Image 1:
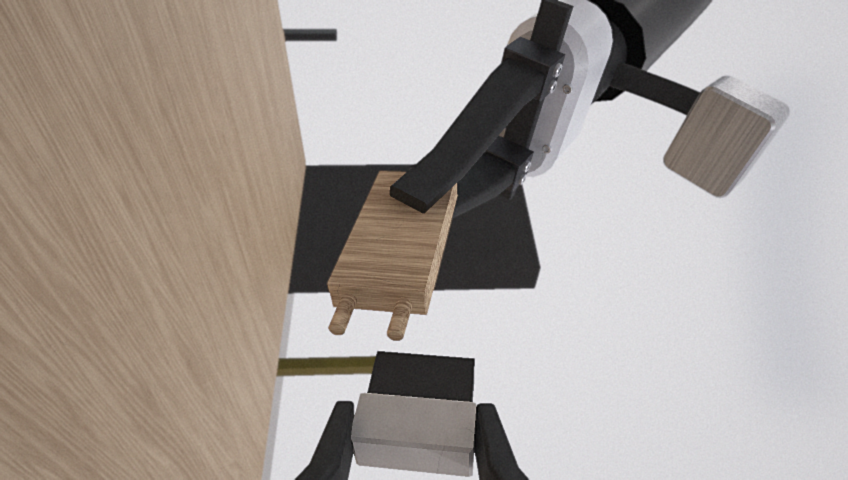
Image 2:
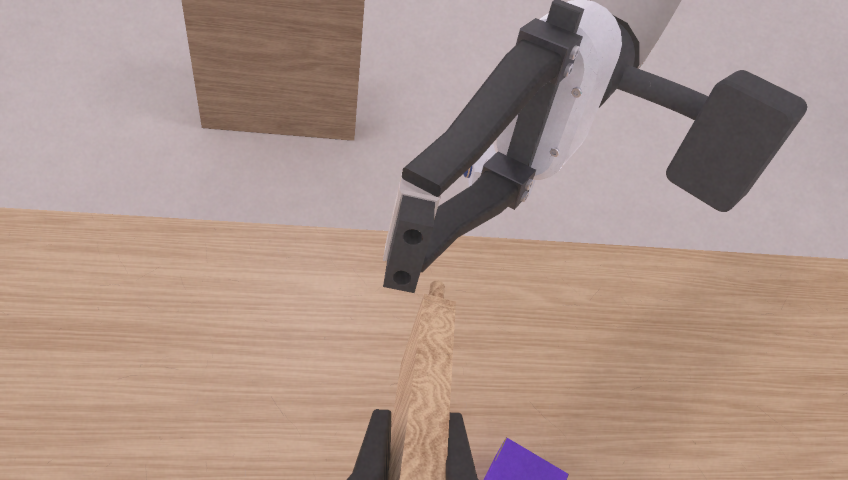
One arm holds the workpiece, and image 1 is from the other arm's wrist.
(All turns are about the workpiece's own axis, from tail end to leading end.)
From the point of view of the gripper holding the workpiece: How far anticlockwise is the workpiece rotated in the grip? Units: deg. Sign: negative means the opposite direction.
-13
